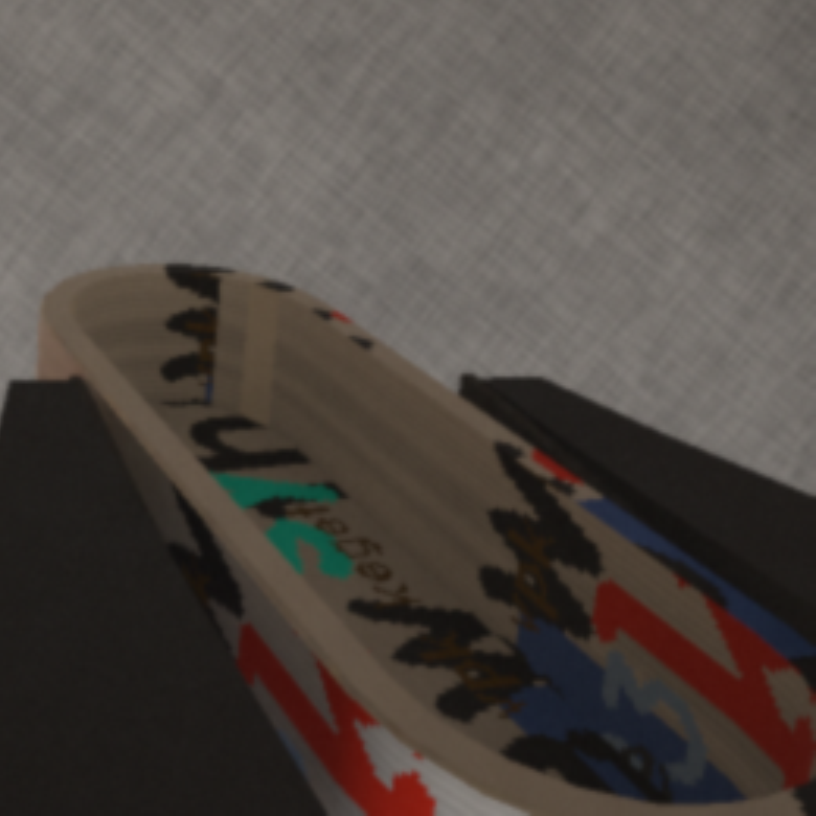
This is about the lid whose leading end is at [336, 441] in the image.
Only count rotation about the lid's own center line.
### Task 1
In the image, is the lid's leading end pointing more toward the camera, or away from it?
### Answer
Toward
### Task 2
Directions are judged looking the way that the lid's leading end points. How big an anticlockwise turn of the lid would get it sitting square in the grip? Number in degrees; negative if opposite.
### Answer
8.8
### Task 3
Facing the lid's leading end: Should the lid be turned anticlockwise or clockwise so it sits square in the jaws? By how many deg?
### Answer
Clockwise, 8.8 degrees
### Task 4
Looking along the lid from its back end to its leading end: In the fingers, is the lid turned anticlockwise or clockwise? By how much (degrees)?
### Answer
Clockwise, 8.8 degrees
